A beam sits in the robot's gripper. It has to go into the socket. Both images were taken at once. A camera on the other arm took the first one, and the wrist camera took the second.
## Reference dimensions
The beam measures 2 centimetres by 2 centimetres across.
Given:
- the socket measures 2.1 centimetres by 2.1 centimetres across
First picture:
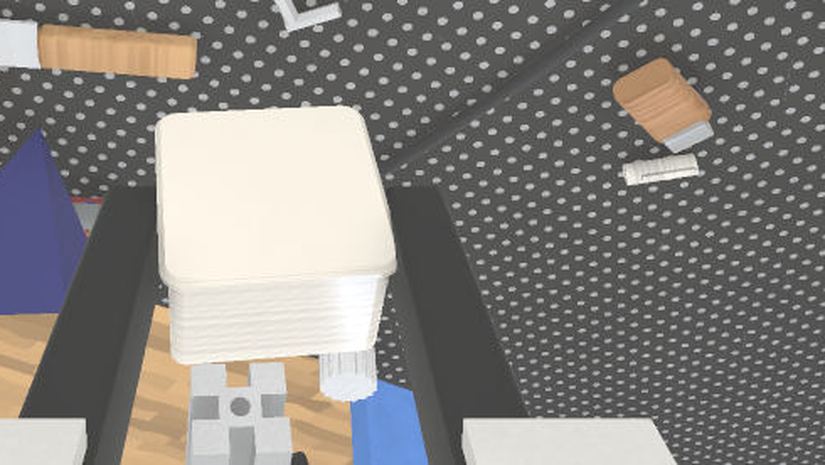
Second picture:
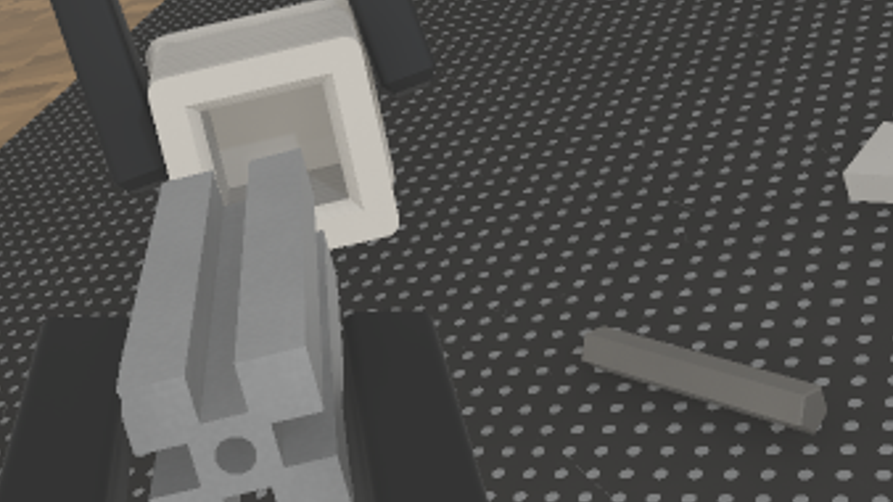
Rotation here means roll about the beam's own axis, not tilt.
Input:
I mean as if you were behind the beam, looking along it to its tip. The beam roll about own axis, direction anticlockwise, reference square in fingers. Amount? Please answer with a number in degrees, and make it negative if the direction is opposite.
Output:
+14.8

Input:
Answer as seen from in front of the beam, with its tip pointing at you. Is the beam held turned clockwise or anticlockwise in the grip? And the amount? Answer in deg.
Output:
clockwise, 14.8°

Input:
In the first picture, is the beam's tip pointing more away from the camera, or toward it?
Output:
toward
